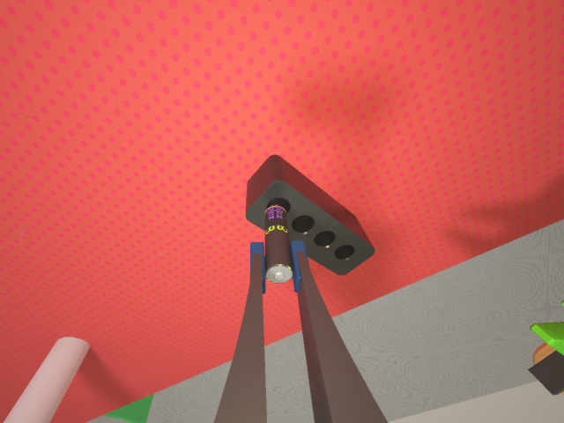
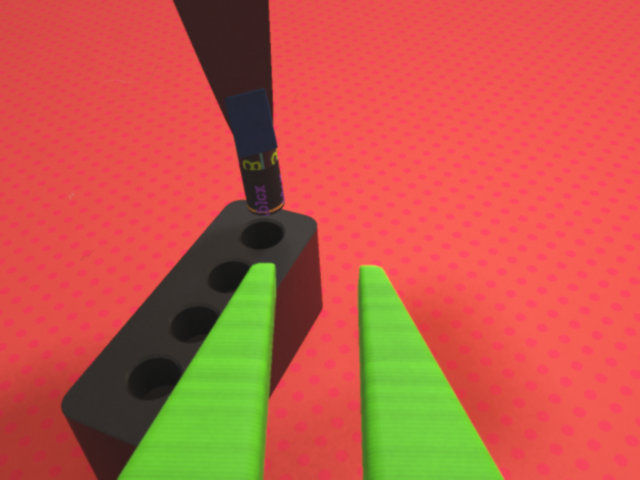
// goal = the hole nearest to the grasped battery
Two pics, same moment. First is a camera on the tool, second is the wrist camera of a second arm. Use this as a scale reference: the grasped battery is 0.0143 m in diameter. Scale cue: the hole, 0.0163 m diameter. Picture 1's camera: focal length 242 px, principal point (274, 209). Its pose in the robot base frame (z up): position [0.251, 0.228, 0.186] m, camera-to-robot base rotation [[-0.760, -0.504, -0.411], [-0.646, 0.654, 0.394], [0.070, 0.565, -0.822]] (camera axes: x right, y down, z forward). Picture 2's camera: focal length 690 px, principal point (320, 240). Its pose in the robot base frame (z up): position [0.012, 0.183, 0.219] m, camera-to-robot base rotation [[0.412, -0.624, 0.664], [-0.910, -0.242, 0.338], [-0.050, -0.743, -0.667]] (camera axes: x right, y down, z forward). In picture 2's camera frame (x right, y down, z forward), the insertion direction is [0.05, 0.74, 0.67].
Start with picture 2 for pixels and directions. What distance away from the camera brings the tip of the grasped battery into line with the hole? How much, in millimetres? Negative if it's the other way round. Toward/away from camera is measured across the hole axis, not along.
-3.6
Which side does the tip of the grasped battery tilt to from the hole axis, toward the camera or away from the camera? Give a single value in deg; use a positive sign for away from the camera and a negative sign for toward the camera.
-2
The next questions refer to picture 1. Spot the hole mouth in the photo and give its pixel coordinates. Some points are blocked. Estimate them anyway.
(278, 208)
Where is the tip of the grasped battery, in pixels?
(275, 213)
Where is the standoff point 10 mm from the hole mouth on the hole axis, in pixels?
(280, 217)
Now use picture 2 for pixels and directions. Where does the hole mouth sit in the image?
(261, 233)
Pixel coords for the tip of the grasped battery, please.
(266, 204)
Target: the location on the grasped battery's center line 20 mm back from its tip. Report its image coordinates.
(258, 160)
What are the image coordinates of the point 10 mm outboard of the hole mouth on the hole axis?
(258, 213)
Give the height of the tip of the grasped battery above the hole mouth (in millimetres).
10.7 mm
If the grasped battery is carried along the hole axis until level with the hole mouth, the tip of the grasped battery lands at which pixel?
(269, 226)
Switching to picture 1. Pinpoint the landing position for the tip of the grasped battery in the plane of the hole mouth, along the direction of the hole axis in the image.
(274, 204)
